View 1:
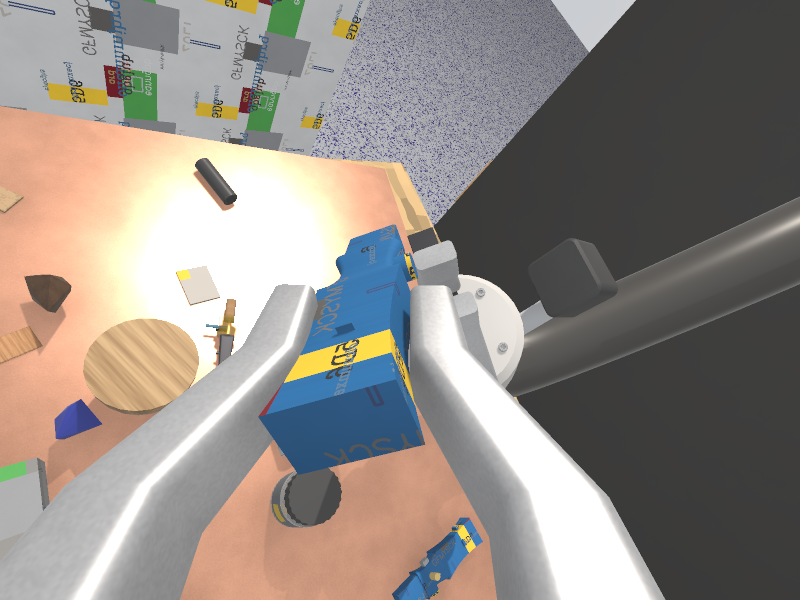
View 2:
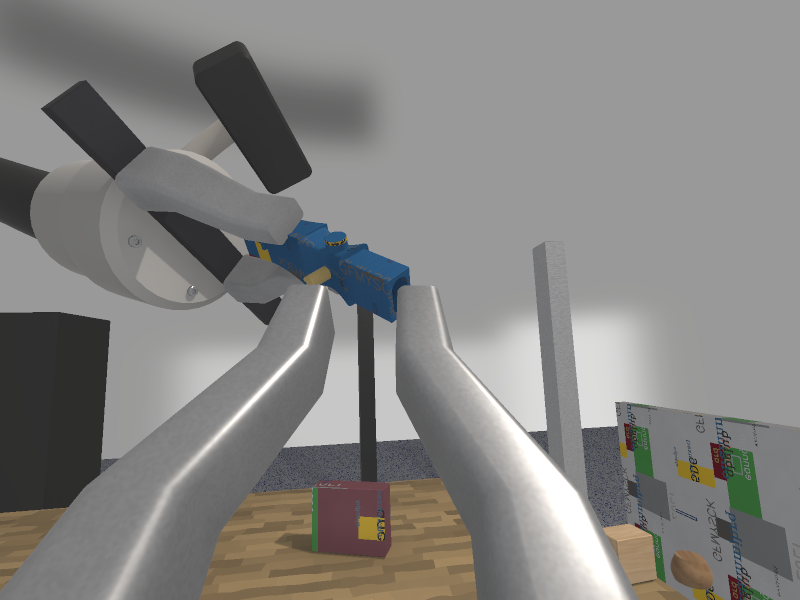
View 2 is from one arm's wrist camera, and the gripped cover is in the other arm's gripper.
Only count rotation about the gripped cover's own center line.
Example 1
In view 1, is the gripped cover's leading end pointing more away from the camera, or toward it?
Away

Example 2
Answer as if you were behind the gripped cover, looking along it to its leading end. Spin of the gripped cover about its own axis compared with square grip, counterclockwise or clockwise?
Counterclockwise

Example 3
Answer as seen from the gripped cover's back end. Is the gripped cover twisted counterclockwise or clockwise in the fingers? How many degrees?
Counterclockwise, 20°
